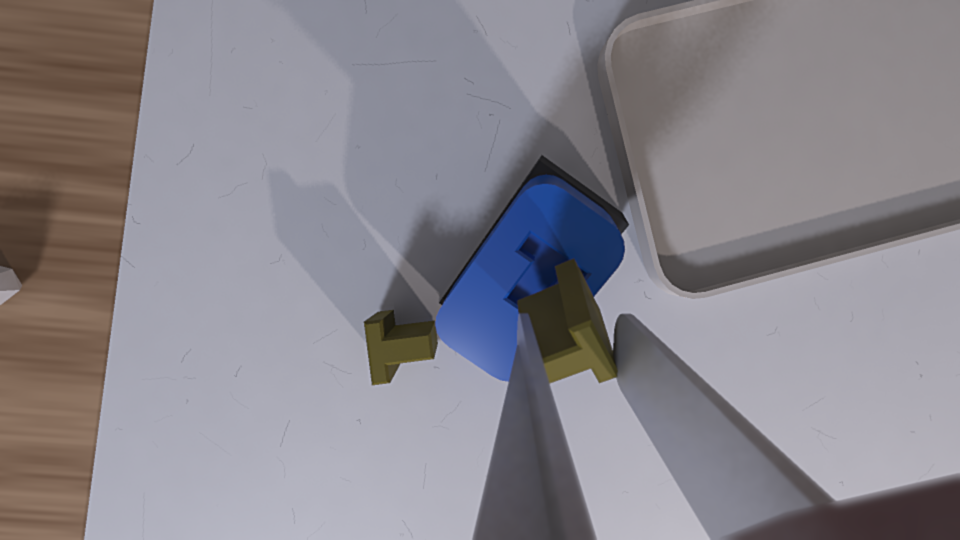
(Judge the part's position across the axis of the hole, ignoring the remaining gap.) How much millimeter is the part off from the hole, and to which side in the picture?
5.8 mm to the right
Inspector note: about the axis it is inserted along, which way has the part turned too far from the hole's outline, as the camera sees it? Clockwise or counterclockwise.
clockwise
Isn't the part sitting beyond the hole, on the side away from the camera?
Yes
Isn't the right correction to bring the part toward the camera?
Yes
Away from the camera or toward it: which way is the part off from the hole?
away
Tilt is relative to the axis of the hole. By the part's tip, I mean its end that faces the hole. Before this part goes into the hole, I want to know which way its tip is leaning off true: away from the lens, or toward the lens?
Toward the lens
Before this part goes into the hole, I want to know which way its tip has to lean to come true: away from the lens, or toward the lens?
Away from the lens
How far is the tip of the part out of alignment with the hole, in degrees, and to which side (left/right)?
7 degrees, left
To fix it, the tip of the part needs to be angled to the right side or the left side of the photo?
It needs to be angled to the right side.
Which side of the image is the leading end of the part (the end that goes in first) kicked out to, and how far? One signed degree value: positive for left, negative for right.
7°
